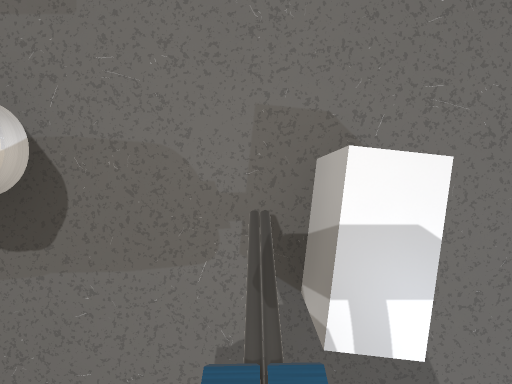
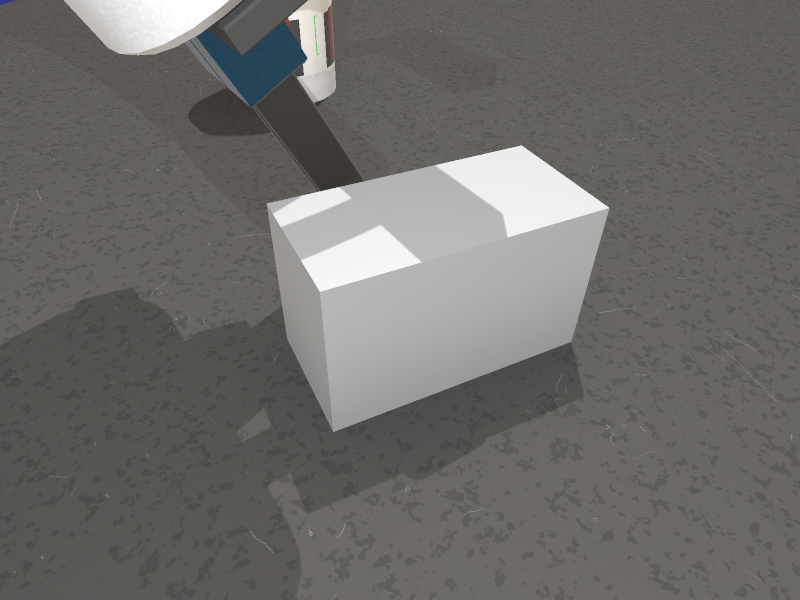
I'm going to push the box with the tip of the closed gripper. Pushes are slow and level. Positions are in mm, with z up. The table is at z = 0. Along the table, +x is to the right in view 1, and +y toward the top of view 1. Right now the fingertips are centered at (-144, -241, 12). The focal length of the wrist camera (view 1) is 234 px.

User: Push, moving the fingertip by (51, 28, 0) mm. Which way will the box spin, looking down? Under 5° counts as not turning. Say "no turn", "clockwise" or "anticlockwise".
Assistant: clockwise

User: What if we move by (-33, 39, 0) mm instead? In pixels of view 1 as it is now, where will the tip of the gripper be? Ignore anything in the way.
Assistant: (204, 156)

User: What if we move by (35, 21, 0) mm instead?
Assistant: (318, 185)

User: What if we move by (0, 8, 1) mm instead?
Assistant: (259, 206)
